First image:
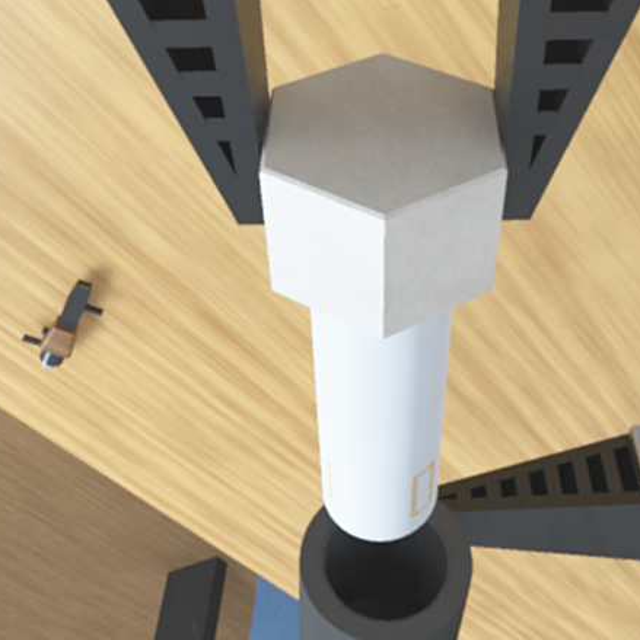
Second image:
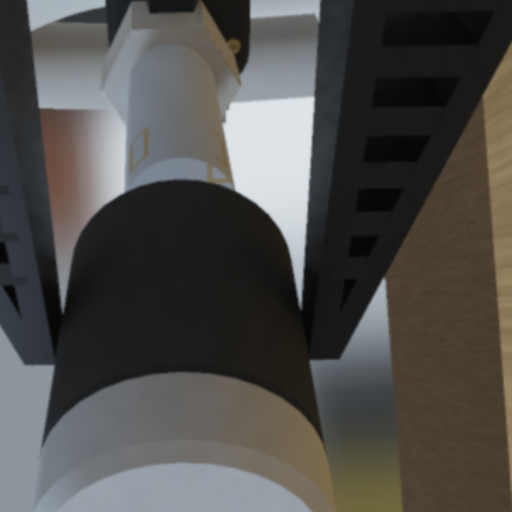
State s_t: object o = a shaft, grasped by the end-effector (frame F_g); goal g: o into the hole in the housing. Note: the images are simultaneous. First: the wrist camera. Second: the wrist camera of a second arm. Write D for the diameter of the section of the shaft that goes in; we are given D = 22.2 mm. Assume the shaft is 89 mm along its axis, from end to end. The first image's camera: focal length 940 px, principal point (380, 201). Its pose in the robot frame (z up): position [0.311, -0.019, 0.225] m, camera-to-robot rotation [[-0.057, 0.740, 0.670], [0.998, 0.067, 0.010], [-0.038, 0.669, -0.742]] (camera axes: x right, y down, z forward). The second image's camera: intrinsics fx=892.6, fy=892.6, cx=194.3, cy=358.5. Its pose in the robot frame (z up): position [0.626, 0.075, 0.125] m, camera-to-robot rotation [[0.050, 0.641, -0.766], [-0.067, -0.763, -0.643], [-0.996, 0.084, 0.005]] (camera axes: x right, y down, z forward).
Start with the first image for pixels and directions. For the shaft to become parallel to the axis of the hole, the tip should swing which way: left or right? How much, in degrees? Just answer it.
left, 3°

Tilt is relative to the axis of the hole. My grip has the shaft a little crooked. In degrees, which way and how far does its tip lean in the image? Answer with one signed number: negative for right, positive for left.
-3°

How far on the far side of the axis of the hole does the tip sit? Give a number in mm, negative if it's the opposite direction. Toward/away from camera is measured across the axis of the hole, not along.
0

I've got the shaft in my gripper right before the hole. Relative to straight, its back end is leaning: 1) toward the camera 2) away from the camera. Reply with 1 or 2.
1

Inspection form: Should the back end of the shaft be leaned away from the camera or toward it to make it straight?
The back end should be leaned 2° away from the camera.
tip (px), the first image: (380, 487)
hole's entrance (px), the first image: (386, 557)
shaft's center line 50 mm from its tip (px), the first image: (381, 319)
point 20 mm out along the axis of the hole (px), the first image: (392, 505)
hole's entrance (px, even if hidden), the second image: (181, 278)
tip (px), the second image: (181, 211)
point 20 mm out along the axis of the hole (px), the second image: (181, 216)
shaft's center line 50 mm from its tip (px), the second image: (173, 113)
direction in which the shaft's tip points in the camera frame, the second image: [0.05, 0.60, -0.80]
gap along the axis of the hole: 26 mm
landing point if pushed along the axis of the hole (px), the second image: (181, 292)
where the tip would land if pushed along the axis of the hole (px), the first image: (372, 557)
